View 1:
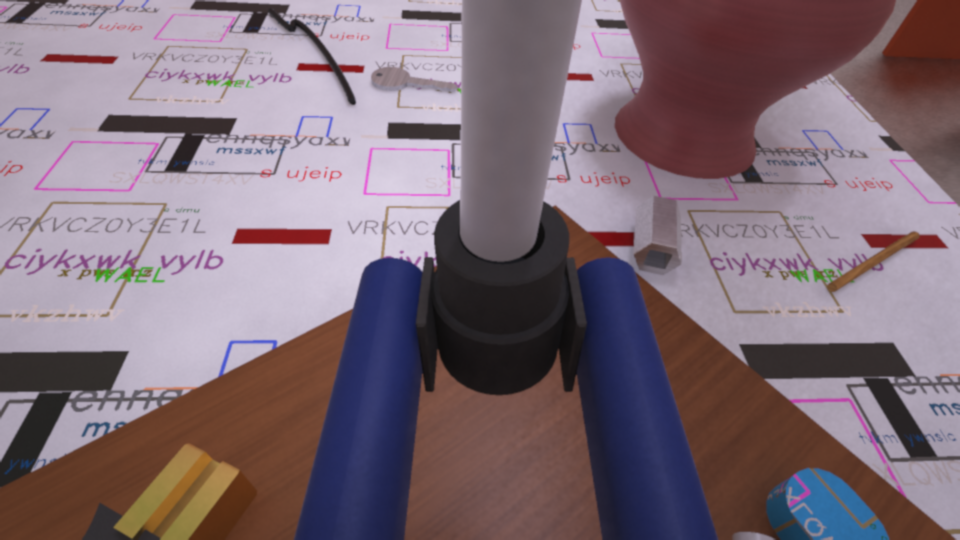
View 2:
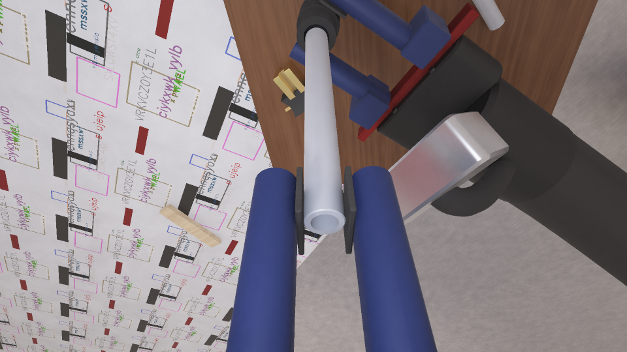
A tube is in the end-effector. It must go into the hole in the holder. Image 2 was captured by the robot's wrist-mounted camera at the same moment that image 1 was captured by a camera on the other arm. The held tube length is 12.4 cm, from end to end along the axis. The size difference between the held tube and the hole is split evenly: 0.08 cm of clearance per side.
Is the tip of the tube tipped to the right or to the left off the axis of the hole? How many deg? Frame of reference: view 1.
Left, 3°

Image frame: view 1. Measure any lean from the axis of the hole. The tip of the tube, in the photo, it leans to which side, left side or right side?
left

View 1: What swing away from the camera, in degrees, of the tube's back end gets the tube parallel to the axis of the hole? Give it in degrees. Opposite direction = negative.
4

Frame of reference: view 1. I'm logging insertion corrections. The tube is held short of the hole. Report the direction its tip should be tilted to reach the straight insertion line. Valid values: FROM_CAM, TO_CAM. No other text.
TO_CAM
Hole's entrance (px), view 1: [501, 232]
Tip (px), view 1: [498, 231]
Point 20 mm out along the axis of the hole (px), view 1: [505, 122]
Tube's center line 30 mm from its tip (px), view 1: [516, 52]
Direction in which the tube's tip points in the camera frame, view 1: [-0.05, 0.60, 0.80]
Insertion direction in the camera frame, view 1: [0.00, 0.66, 0.75]
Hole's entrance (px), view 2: [316, 37]
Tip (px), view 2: [316, 38]
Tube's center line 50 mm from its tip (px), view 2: [318, 86]
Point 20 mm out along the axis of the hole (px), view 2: [313, 53]
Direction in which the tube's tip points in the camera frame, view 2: [-0.02, -0.72, 0.70]
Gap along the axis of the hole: 1 mm
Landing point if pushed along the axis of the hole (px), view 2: [316, 38]
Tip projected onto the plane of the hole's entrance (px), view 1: [498, 233]
